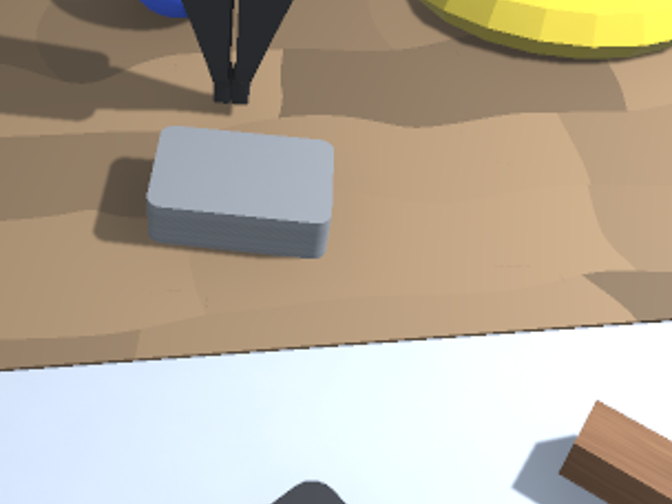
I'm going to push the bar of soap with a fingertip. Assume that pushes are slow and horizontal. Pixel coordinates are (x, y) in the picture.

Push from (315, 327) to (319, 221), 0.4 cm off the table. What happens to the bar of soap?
It slides, and turns counterclockwise by about 25° (seen from above).
